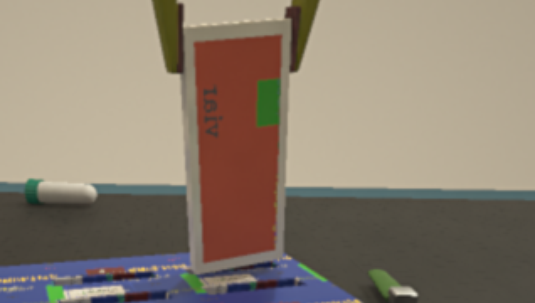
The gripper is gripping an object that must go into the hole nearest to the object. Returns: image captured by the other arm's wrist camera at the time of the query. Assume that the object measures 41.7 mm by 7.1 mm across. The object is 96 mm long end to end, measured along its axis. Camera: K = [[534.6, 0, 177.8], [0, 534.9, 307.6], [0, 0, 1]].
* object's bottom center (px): (237, 264)
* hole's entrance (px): (232, 267)
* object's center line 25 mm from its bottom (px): (236, 210)
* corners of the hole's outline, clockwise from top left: (184, 267), (270, 260), (279, 266), (190, 274)
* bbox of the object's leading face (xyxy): [190, 253, 282, 275]
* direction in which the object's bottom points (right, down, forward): [0.06, 0.87, 0.48]
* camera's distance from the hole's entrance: 24.8 cm
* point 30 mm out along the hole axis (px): (236, 202)
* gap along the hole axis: 3.0 mm
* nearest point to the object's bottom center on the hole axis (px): (232, 260)
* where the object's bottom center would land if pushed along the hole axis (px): (236, 270)

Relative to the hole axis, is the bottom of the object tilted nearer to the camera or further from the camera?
further

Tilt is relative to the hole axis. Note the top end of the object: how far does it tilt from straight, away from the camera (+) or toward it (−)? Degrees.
-6°

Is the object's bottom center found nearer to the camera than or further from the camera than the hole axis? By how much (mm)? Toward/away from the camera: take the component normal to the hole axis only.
Hard to tell from this view: probably between 9.0 mm nearer and 1.0 mm further. A closer look or another angle would help.

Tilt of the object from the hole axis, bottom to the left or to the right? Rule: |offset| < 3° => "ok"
right

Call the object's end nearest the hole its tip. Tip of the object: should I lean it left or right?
Left.

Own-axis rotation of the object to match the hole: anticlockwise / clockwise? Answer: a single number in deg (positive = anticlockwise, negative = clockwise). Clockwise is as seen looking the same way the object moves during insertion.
0
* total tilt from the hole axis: 7°
